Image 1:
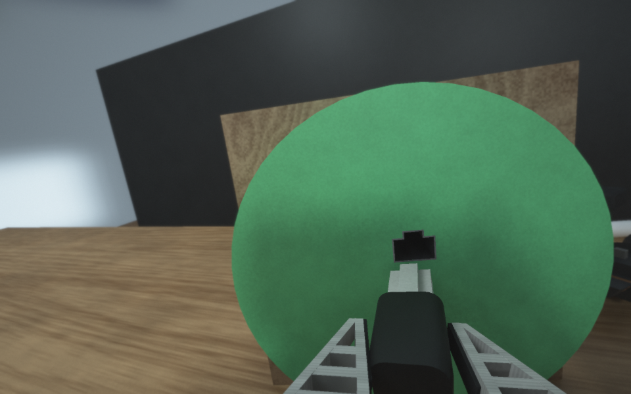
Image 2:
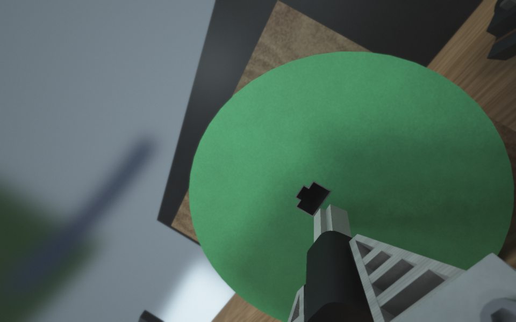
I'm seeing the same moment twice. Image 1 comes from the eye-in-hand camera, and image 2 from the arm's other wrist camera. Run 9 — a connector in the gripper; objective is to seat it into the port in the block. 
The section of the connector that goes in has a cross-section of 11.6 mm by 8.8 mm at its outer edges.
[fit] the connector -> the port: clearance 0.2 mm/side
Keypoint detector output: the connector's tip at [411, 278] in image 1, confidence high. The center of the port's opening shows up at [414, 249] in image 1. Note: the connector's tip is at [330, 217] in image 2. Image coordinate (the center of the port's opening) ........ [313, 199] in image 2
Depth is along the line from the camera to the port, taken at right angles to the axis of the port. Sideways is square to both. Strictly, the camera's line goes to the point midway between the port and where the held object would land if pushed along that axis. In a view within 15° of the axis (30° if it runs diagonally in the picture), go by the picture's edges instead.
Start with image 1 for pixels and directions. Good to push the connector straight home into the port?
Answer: Not yet. Swing the connector's tail end 14° to the right, pivoting on its tip. Twist it 5° clockwise, as seen from its tail end. Move the connector 0.0047 m to the right and 0.0074 m nearer to the camera. Then push it straight in.

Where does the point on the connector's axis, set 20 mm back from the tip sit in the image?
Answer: [410, 326]

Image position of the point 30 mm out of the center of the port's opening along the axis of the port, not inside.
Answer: [446, 305]

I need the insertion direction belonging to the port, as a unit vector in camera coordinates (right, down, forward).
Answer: [0.11, -0.22, 0.97]

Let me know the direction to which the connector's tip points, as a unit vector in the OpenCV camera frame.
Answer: [0.30, -0.33, 0.89]

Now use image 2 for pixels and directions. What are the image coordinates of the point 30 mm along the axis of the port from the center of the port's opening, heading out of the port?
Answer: [317, 246]

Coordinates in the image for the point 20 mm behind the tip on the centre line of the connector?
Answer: [334, 263]

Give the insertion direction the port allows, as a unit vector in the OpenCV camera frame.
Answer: [0.19, -0.26, 0.95]

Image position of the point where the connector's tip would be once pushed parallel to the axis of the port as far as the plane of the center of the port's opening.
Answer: [329, 214]

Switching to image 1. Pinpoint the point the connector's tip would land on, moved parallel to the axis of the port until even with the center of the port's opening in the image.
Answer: [409, 274]
